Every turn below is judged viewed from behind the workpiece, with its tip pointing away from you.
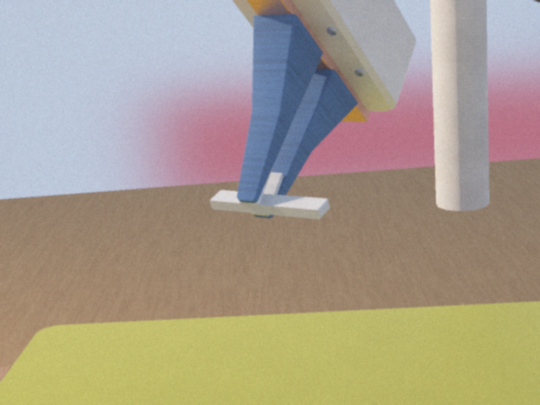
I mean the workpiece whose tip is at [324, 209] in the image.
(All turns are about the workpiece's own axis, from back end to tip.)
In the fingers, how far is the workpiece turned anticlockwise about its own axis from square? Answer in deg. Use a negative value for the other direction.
31

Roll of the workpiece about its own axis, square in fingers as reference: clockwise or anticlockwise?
anticlockwise
